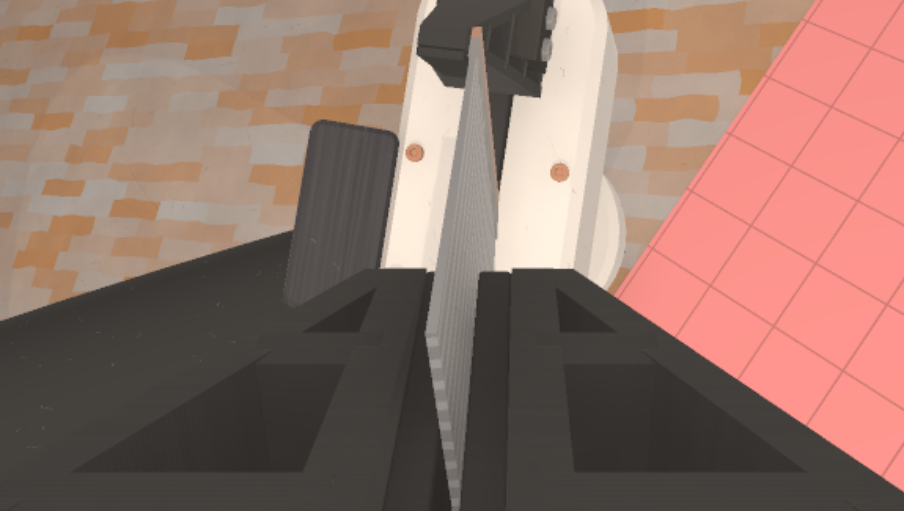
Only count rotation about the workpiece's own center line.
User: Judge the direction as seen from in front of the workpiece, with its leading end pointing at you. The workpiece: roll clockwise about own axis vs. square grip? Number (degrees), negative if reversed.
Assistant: 5
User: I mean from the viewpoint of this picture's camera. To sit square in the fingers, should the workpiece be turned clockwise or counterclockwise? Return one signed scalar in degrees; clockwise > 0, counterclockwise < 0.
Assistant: 5
